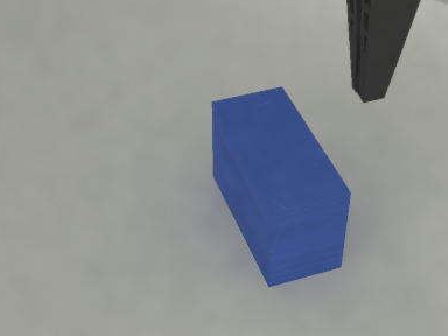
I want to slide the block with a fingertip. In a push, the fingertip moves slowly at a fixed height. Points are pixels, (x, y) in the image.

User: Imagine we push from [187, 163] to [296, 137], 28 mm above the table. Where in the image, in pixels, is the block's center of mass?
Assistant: [275, 183]

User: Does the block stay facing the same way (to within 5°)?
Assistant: No.
